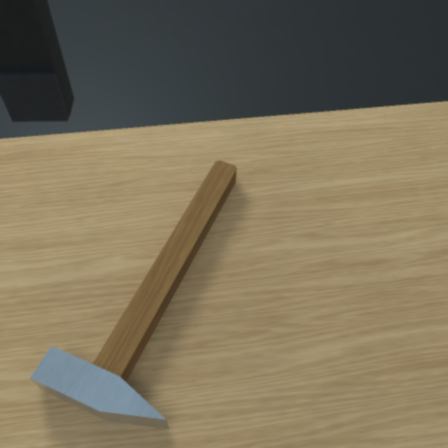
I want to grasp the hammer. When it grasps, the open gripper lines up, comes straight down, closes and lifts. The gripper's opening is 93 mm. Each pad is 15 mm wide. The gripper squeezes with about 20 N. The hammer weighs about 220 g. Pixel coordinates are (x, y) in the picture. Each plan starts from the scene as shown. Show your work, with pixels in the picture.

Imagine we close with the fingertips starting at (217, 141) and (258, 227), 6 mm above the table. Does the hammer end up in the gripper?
Way in: clear.
The fingers overlap it by 9 mm from their tips.
They meet a corner or a slope.
That's too steep for friction to hold.
Answer: No.

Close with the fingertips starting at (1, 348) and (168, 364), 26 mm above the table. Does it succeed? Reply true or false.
Way in: clear.
Between the pads: nothing. They close 6 mm short of it.
Answer: false

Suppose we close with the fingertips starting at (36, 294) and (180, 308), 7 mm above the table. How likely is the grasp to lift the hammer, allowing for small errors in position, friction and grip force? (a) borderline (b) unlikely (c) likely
Way in: clear.
The fingers overlap it by 8 mm from their tips.
Width at the pads: 18 mm
Once gripped, the pads press on it head-on.
Weight: about 220 g
Center of mass: (105, 369), 47 mm horizontally from the middle of where it's gripped
The pads can hold that.
Answer: c
